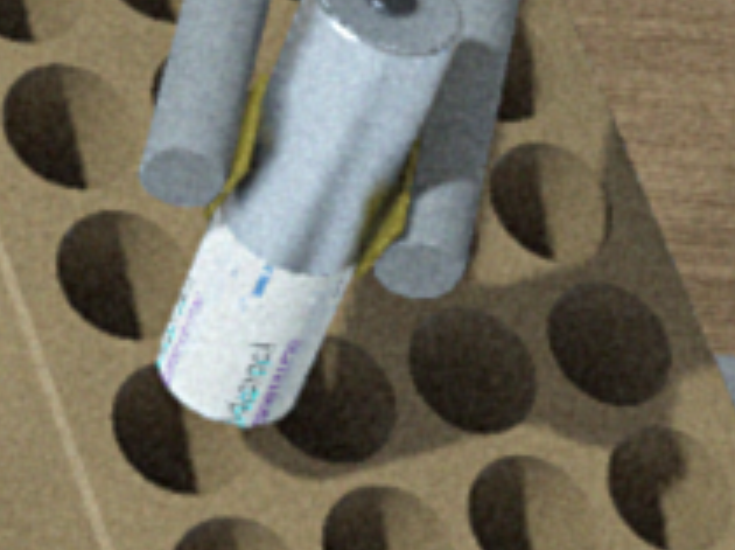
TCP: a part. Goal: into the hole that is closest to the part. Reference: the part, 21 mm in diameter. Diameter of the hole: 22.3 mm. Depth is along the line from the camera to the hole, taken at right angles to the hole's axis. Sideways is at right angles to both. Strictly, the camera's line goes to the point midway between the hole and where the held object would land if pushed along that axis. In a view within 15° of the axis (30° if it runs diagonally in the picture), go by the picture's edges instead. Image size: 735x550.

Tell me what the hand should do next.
Swing the part's rear end 12° right and 13° to the near side, pivoting on its tip. Shift the part 0.2 cm to the near side. Then slide it straight in.

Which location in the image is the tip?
(227, 373)

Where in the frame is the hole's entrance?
(181, 427)

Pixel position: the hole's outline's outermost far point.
(220, 379)

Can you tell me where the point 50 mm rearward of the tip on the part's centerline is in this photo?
(338, 116)

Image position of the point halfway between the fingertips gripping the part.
(301, 225)

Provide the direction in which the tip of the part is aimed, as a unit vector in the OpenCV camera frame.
[-0.27, 0.62, 0.74]

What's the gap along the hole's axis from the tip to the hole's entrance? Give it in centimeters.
1.5 cm

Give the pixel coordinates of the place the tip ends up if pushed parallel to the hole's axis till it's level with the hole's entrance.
(190, 418)
